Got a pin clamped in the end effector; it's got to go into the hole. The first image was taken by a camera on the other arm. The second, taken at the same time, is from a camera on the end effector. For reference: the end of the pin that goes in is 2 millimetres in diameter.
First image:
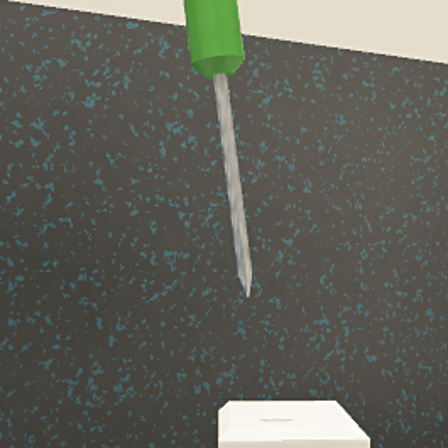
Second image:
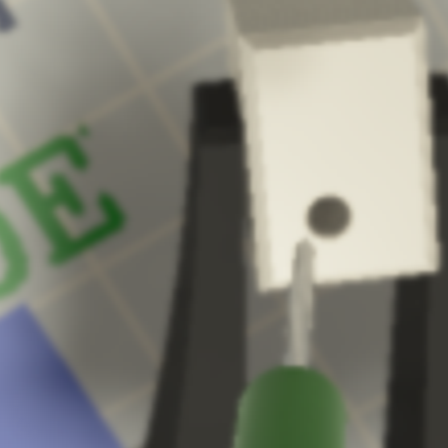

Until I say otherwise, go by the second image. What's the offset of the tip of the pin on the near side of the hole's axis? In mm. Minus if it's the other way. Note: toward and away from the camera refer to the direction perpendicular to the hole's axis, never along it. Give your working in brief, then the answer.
The second image: tip at (305, 238), hole at (328, 217)
The first image: tip at (248, 296), hole at (277, 419)
Let g be the gap along the axis, d the offset away from the second image's camera, and s the offset to the right in the second image
s ≈ -2.7 mm
In the second image it looks 1.1 mm out along the axis: 0.4 g + 0.92 d + 0.02 s = 1.1
In the first image it looks 16.1 mm out along the axis: 0.99 g - 0.13 d + 0.04 s = 16.1
Solving: g = 15.6 mm, d = -5.5 mm
So: +5.5

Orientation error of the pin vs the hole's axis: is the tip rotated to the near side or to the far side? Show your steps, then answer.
Tip at (305, 238)
30 mm back along its center line: (294, 392)
If it were straight, that would be at (351, 399)
The difference has a component of 21.4 px to the near side
At about 12.18 px/mm, that's 21.4 / 12.18 = 1.8 mm
Its tail end leans asin(1.8 / 30) = 3° that way, so its tip points to the far side
So: Far side

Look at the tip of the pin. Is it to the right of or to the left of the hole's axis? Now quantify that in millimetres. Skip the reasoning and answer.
Left, 2.7 mm

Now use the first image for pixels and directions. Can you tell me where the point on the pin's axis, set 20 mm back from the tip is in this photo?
(229, 154)

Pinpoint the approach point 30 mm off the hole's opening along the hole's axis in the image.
(278, 189)

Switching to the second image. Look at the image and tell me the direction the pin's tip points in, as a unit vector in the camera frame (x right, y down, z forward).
[0.06, -0.20, 0.98]

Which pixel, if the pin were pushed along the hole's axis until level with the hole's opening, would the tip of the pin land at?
(288, 176)

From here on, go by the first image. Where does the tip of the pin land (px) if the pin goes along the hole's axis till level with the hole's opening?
(246, 414)
